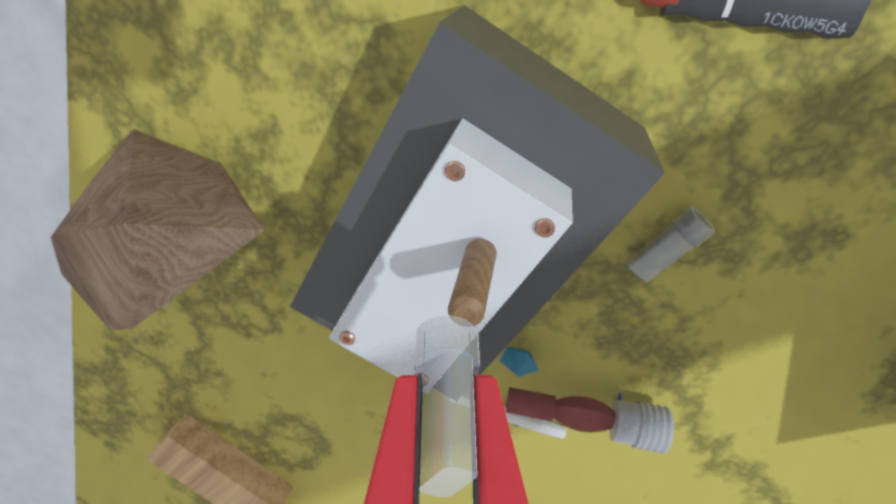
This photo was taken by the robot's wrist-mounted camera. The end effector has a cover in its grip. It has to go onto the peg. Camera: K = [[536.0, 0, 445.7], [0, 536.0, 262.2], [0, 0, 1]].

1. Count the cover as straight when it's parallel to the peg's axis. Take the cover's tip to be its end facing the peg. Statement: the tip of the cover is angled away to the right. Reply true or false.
false
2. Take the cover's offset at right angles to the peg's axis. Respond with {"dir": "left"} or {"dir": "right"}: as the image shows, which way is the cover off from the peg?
{"dir": "left"}
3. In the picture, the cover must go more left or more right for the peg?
More right
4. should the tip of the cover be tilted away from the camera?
yes
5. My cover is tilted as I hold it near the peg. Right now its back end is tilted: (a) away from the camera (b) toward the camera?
a
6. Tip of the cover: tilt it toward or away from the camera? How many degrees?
Away, 11°
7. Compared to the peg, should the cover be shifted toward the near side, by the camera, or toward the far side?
Toward the far side, 4.0 mm.
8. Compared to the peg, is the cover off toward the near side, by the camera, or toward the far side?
Toward the near side, 4.0 mm.
